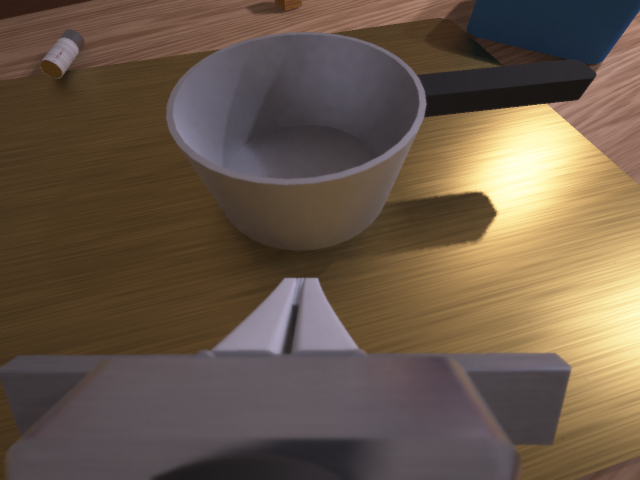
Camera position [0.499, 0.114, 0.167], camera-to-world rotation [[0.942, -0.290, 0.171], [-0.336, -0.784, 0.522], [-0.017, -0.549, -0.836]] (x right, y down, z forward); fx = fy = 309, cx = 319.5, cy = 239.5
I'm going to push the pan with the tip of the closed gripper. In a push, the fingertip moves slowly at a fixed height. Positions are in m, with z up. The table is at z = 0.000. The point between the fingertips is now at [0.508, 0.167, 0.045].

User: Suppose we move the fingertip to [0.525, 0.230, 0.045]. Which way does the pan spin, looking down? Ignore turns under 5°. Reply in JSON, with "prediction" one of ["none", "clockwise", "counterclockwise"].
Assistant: {"prediction": "none"}

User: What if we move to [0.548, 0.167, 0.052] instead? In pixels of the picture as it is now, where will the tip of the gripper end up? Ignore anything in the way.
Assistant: [390, 256]

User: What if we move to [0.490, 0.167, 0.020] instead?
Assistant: [270, 326]
